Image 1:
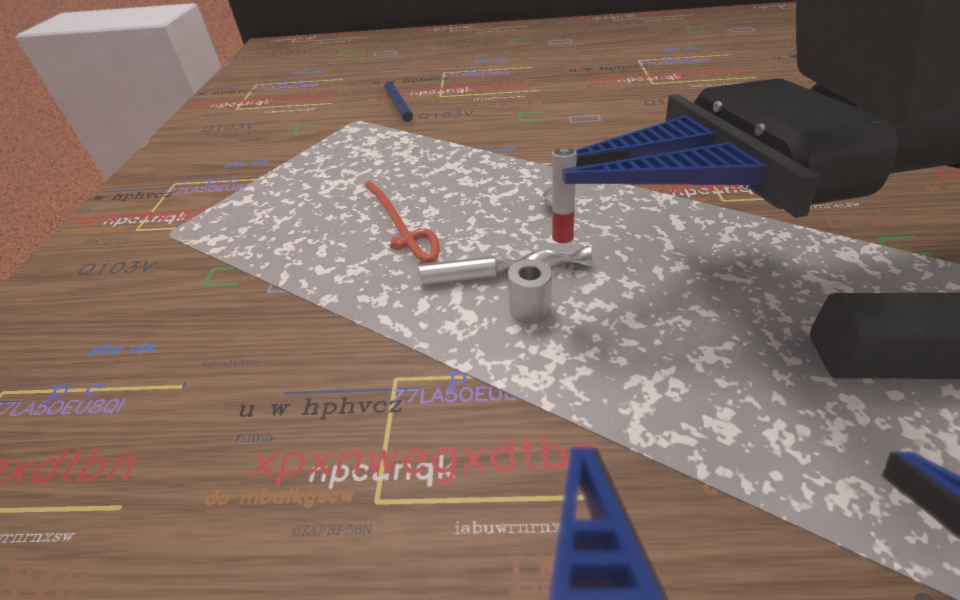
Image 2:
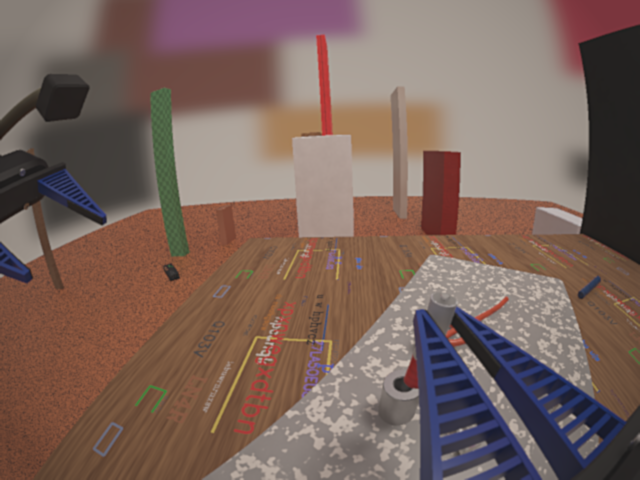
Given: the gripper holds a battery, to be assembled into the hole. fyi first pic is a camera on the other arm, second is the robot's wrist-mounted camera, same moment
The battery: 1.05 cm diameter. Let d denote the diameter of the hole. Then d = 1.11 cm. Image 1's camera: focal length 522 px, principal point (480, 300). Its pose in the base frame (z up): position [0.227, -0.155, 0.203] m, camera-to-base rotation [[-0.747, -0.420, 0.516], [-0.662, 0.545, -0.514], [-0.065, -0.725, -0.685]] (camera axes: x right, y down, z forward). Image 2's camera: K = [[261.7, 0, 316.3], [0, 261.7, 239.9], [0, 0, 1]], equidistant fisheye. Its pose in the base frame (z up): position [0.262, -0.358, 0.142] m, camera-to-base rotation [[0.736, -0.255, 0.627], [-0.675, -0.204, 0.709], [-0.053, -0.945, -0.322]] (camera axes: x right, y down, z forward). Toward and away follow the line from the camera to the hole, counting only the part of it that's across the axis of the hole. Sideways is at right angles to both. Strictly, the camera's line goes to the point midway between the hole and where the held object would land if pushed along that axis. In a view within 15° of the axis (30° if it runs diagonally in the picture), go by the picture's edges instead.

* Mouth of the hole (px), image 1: (530, 272)
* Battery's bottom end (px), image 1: (563, 238)
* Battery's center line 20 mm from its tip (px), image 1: (563, 201)
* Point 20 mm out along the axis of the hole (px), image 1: (530, 241)
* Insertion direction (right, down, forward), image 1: [0.06, 0.73, 0.69]
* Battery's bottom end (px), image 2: (414, 380)
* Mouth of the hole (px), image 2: (403, 384)
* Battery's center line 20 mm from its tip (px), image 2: (427, 348)
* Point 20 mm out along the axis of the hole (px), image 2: (409, 358)
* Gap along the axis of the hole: 21.3 mm
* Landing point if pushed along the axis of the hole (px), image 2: (406, 407)
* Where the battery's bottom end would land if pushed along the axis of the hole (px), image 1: (561, 271)

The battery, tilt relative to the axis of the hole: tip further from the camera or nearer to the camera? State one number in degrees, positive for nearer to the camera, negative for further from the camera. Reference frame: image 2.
3

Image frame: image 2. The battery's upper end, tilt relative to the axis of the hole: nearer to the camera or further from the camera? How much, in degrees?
3 degrees further

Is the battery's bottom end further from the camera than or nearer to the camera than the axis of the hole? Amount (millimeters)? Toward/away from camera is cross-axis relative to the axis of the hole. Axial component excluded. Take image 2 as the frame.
15.2 mm nearer

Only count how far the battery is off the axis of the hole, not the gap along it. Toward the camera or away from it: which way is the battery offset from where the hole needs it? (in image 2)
Toward

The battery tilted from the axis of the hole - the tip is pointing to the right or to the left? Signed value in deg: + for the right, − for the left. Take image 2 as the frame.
-6

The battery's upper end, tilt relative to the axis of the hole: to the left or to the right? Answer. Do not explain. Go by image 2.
Right

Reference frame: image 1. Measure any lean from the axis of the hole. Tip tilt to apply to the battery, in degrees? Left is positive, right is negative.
+2°

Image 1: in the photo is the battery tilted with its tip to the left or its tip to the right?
right
